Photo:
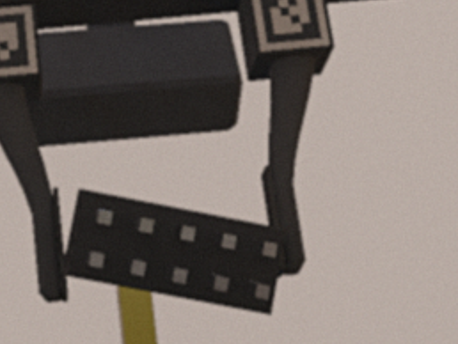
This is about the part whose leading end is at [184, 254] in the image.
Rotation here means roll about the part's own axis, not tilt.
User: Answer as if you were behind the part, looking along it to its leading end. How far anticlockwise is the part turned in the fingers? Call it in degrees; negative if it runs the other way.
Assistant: 17
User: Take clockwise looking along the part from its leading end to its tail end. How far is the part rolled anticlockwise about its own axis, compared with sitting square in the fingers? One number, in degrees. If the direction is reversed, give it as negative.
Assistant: -17
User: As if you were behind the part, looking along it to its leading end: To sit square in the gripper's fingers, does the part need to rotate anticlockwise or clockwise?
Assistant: clockwise
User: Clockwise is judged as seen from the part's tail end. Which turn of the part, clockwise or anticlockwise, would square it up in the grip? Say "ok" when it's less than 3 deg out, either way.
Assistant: clockwise
